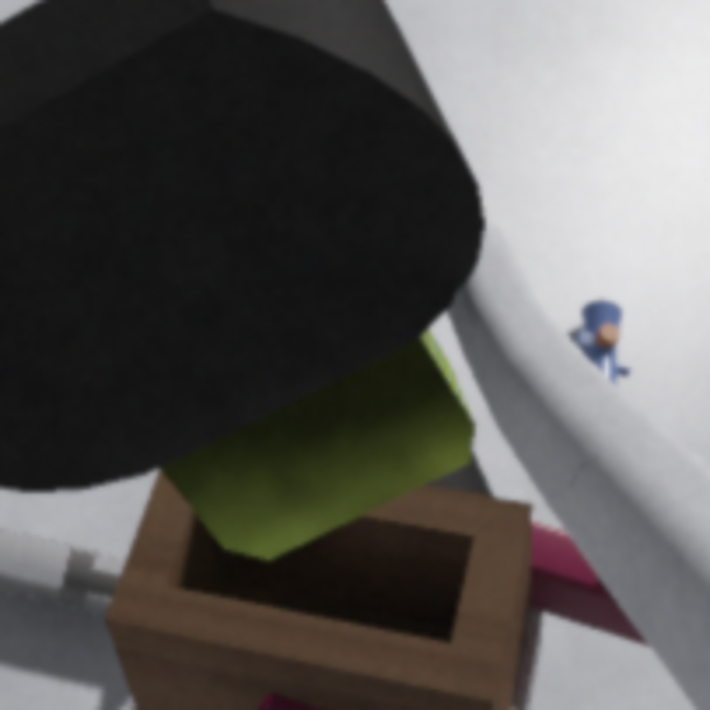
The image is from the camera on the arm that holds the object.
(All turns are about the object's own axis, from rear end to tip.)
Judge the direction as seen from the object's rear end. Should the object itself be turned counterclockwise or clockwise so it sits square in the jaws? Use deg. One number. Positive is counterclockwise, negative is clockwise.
-9
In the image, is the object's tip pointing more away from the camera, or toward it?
away
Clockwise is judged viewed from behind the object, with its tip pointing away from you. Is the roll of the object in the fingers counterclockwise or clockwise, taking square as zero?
counterclockwise
